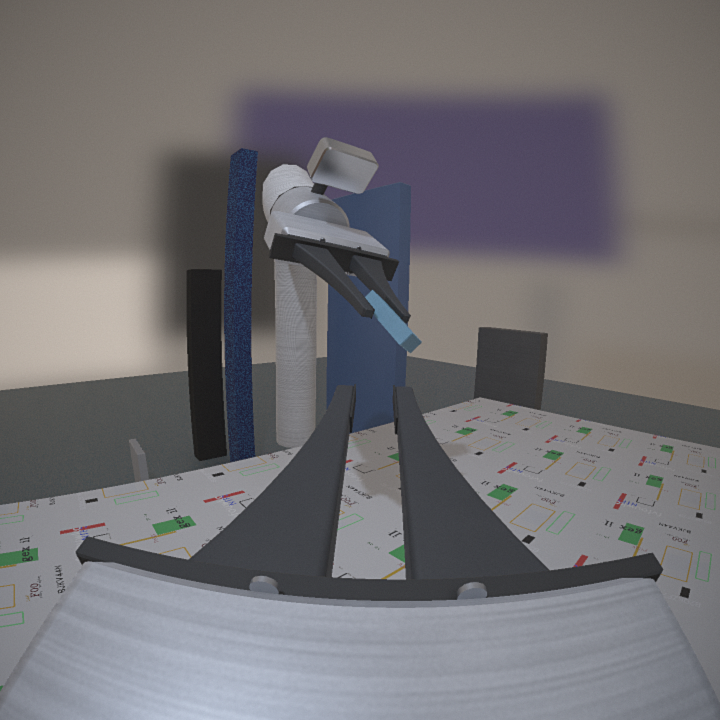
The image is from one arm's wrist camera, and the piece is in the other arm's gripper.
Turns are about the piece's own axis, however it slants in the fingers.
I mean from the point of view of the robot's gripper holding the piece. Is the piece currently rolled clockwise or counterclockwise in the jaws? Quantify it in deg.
Counterclockwise, 30 degrees
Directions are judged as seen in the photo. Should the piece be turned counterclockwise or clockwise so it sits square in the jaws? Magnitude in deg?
Counterclockwise, 30 degrees
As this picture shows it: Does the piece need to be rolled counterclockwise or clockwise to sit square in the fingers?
Counterclockwise
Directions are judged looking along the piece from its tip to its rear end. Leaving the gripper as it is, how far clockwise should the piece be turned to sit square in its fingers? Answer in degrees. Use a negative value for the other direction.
-30
